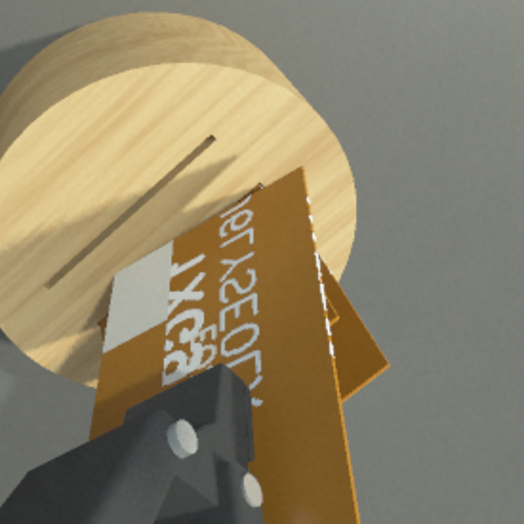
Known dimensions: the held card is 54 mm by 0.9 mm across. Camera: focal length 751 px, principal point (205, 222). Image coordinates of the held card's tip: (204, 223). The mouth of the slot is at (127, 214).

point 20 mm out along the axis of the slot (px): (139, 261)
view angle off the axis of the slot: 31°
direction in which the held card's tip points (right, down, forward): [0.01, -0.62, 0.78]
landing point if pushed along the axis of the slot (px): (197, 208)
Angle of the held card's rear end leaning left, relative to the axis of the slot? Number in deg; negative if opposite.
+15
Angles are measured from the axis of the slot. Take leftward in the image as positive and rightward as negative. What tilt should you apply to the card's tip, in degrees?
15°
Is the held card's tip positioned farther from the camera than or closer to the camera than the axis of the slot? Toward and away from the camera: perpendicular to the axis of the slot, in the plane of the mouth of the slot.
farther
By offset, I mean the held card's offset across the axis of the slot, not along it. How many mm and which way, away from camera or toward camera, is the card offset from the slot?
4.8 mm away from the camera.
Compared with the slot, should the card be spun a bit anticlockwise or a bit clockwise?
anticlockwise
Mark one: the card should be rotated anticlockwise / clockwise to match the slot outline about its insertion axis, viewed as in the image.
anticlockwise
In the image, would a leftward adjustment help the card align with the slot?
Yes
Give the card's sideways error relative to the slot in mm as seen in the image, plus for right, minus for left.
+16.3 mm
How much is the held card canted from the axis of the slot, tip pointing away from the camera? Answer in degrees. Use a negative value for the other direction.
-4
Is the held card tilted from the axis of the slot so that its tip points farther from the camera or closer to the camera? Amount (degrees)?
closer, 4°
